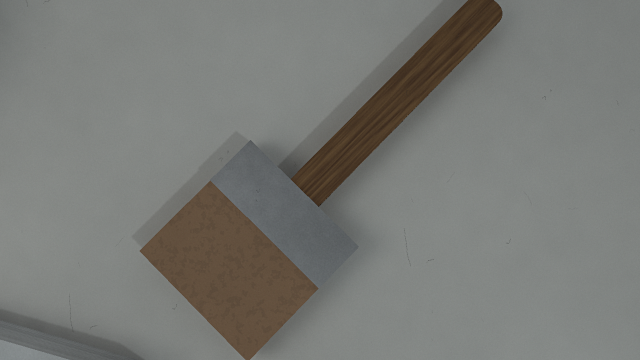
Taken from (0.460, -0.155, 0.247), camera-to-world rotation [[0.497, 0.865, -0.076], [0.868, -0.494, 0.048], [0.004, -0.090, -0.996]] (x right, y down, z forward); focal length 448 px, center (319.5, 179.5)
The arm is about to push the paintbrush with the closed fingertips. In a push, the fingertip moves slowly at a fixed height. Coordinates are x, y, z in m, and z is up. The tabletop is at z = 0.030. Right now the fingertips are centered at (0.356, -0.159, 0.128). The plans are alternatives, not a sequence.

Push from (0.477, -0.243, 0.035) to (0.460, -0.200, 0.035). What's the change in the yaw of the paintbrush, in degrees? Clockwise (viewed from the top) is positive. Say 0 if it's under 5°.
0

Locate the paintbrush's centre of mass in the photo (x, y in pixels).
(303, 194)

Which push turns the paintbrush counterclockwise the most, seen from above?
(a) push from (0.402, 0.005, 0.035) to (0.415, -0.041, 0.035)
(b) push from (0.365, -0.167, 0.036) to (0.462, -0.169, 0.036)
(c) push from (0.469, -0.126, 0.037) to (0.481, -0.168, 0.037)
(b)

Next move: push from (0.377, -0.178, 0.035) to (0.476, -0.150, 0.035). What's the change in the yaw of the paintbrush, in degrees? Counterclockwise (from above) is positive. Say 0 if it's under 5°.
26

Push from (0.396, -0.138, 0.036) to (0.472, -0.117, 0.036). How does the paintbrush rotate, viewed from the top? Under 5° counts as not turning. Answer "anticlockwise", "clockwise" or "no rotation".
clockwise

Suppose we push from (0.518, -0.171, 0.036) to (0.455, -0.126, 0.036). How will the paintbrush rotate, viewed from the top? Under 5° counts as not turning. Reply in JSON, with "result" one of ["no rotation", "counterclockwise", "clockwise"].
{"result": "counterclockwise"}

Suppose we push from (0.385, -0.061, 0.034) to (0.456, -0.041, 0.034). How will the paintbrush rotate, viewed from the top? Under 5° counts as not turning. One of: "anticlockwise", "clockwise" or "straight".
clockwise

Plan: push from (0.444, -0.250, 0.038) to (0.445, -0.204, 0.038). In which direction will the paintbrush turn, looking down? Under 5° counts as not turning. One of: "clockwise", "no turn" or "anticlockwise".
no turn

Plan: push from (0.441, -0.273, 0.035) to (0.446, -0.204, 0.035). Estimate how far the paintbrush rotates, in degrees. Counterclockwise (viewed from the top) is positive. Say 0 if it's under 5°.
0
